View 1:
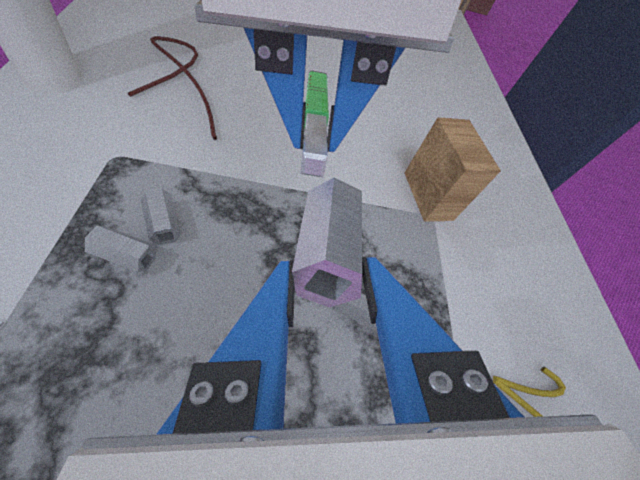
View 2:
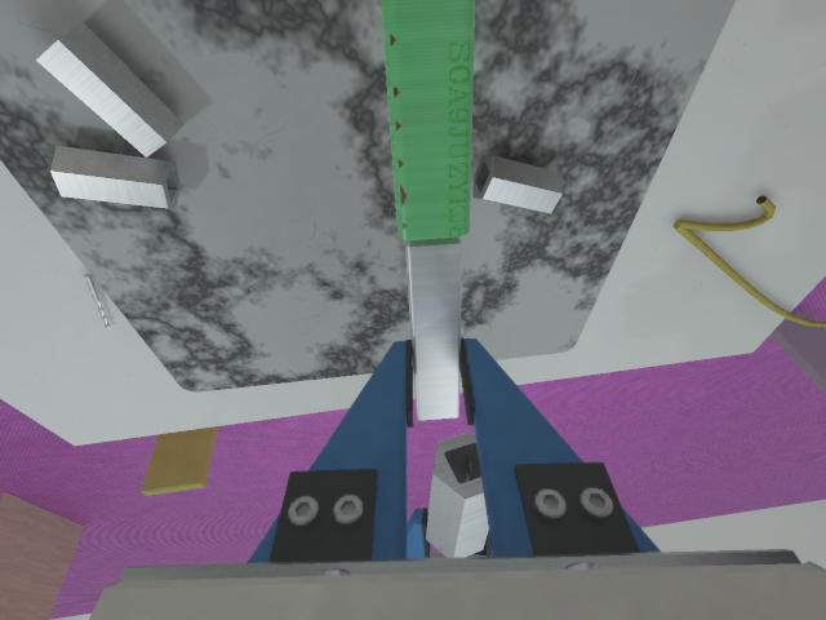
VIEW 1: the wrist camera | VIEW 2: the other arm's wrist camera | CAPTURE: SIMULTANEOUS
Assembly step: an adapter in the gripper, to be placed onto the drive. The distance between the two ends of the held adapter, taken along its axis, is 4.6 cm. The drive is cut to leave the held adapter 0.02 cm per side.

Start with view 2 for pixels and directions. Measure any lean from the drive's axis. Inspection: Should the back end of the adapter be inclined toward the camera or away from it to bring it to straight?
The back end should be inclined 4° toward the camera.
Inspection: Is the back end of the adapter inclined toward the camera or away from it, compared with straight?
The back end is inclined 4° away from the camera.
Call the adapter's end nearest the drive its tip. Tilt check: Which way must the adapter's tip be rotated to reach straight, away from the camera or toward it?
The tip must be rotated 4° away from the camera.
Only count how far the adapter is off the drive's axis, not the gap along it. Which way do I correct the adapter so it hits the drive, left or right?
left
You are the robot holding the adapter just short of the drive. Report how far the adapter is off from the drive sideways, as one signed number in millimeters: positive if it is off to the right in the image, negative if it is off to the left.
+10.4 mm
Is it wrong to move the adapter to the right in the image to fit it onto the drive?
Yes
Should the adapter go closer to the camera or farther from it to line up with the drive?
Closer
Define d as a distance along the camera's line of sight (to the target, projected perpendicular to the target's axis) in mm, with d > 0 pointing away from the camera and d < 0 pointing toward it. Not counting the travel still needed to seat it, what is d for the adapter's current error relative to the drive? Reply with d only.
2.4
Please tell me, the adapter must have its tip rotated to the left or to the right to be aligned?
To the left.
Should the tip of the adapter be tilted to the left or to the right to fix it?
The tip should be tilted to the left.
